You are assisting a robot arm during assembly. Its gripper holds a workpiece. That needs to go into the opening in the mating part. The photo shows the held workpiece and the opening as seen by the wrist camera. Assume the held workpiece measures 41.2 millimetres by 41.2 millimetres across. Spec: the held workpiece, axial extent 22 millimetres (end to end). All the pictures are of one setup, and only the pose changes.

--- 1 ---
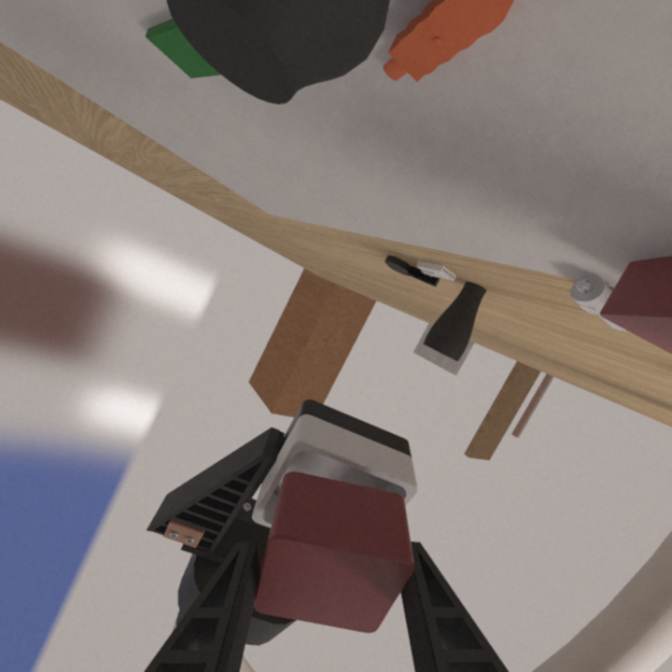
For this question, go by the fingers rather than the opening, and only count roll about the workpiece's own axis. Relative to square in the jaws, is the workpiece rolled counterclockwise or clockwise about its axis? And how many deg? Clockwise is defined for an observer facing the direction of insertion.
clockwise, 13 deg

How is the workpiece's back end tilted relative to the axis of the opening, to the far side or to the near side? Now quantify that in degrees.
0 deg

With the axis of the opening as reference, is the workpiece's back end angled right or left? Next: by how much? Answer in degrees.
0 deg

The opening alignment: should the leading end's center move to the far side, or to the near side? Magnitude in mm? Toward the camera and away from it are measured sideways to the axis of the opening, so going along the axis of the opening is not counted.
far side, 2.3 mm
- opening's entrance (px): [331, 505]
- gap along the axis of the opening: 7.3 mm

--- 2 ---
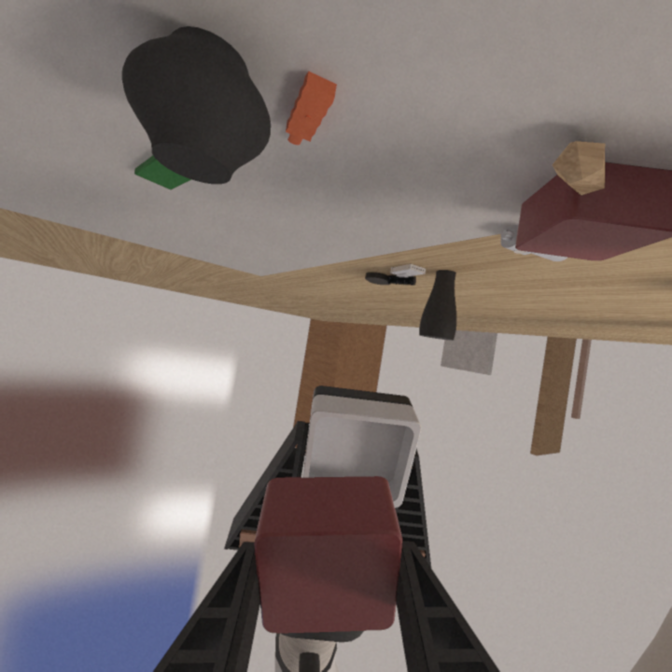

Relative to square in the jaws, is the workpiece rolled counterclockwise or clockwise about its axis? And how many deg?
0 deg

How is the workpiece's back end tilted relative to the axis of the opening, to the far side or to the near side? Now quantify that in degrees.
0 deg

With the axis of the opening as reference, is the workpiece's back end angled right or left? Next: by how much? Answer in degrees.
right, 1 deg

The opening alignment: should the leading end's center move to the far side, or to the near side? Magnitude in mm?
far side, 3.0 mm
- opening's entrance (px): [358, 462]
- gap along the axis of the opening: 34.0 mm

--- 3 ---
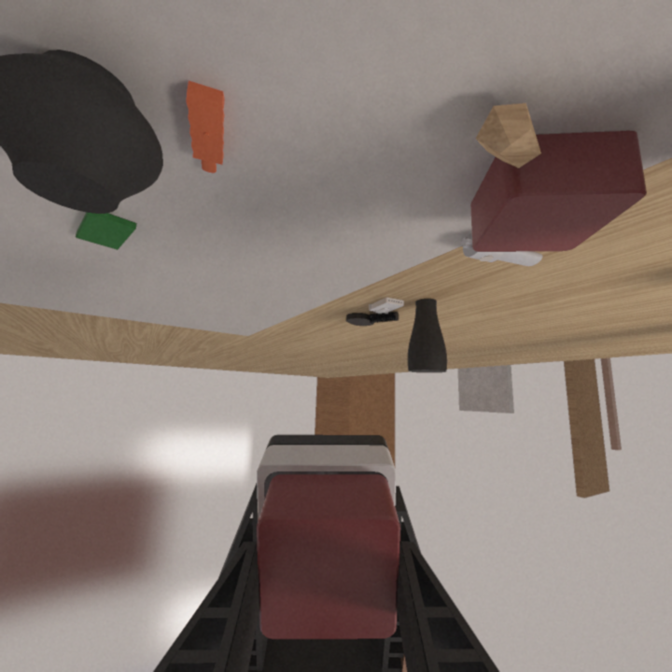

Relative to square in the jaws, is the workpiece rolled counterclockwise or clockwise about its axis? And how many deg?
0 deg

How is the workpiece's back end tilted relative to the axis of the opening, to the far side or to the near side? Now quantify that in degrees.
0 deg

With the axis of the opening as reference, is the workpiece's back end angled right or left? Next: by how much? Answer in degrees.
0 deg

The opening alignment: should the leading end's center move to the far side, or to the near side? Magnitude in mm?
far side, 0.7 mm
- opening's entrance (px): [326, 527]
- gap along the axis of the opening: 0.2 mm

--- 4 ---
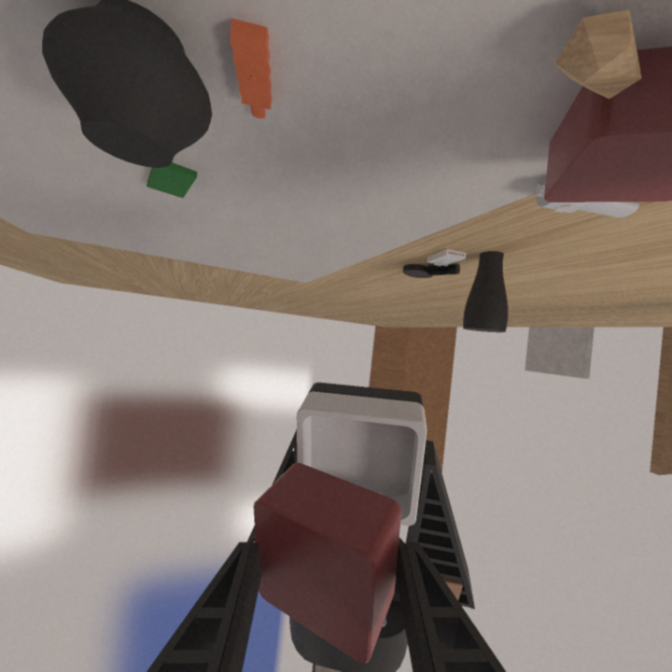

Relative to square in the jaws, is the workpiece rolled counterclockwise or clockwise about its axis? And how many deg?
clockwise, 1 deg

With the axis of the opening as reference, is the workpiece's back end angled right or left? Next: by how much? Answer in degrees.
left, 18 deg

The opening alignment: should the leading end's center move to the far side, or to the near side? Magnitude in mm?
near side, 10.5 mm
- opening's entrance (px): [357, 469]
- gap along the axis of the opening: 18.0 mm

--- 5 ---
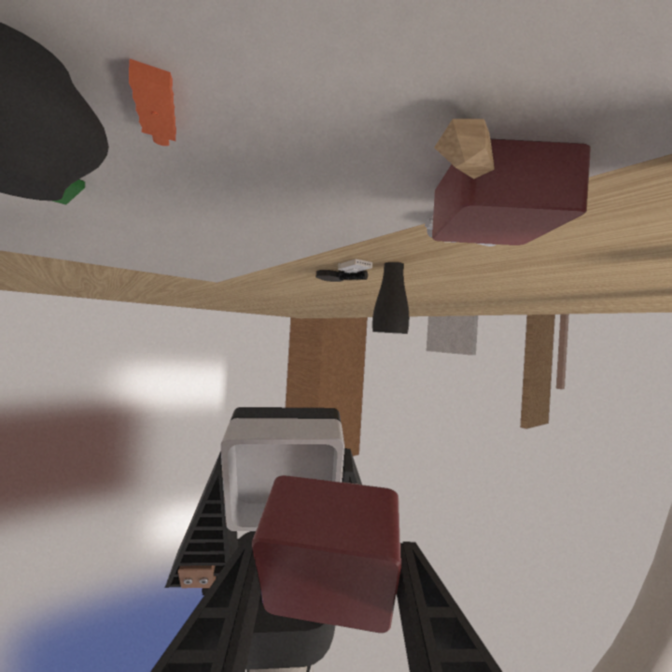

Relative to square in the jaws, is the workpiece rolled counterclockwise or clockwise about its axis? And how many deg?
0 deg

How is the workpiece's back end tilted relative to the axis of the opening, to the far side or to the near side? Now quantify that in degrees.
far side, 8 deg

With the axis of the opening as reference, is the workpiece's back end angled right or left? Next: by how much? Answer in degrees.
left, 12 deg

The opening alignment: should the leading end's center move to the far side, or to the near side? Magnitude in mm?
far side, 7.1 mm
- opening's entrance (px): [283, 487]
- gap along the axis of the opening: 22.7 mm

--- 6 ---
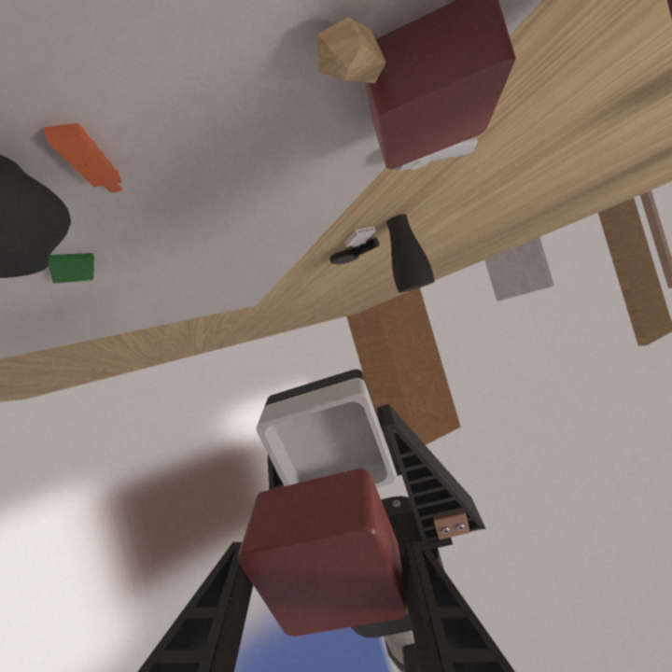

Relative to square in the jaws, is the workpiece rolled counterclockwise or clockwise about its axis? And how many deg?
counterclockwise, 19 deg

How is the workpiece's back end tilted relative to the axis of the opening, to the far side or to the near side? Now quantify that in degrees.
far side, 2 deg

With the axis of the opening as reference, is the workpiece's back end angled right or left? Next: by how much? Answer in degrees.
left, 1 deg

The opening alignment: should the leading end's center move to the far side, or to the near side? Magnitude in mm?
near side, 4.8 mm
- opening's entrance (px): [327, 455]
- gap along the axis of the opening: 29.0 mm

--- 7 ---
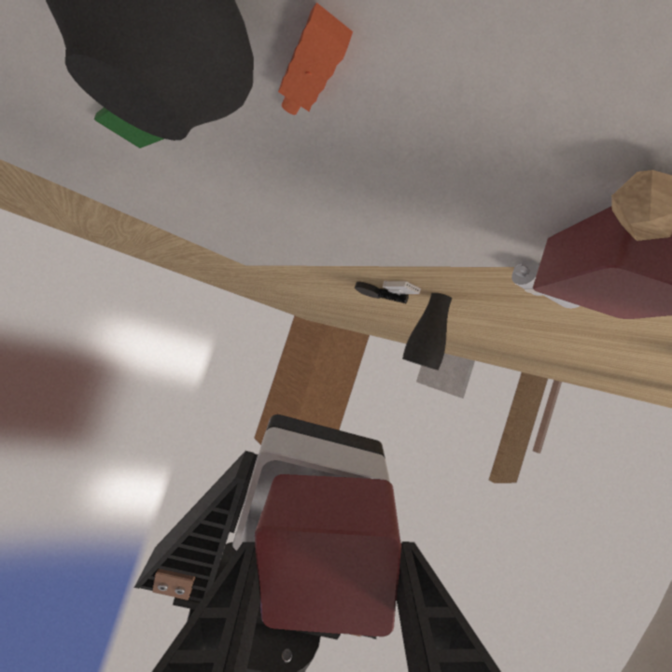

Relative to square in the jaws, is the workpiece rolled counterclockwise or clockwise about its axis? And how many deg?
0 deg

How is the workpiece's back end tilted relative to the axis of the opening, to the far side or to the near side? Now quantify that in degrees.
near side, 1 deg

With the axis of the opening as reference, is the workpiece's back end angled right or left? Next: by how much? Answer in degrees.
left, 4 deg

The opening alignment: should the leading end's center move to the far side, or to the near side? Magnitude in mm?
far side, 2.5 mm
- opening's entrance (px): [309, 518]
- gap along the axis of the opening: 3.9 mm
